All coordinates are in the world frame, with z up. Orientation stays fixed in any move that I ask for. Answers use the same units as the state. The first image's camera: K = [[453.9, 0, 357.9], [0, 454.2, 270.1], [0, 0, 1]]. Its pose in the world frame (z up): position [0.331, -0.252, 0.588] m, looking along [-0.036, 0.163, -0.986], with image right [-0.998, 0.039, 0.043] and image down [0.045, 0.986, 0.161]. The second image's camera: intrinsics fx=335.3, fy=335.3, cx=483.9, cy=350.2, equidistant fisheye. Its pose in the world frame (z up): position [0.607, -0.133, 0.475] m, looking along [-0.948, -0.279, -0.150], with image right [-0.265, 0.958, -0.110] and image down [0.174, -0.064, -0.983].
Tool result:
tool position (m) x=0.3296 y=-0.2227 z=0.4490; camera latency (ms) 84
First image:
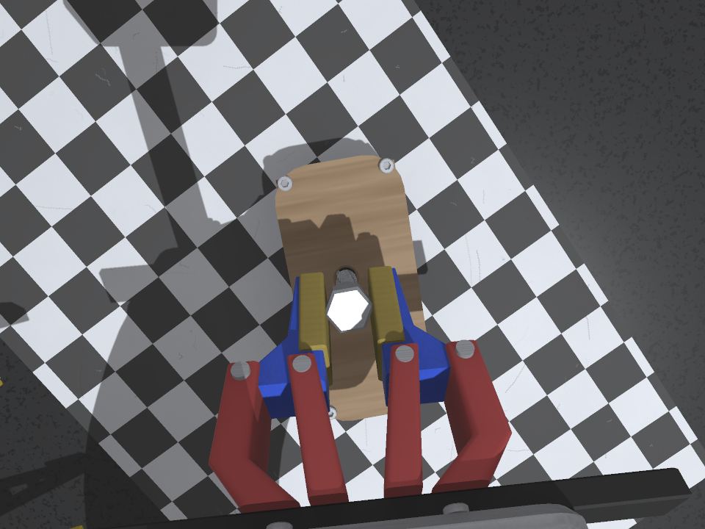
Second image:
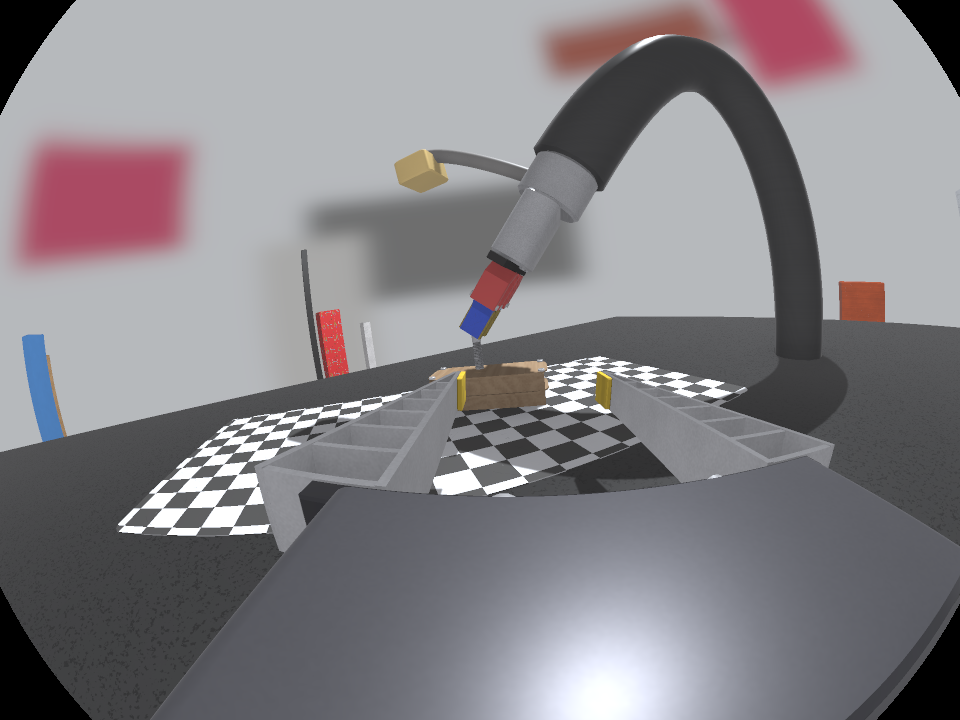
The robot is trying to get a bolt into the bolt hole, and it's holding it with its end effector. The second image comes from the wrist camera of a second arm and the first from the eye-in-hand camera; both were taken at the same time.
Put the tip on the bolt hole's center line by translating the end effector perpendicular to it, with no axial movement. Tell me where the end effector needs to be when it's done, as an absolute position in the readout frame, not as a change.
x=0.3296 y=-0.2228 z=0.4490
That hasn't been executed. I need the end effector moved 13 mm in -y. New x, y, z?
x=0.3296 y=-0.2357 z=0.4490
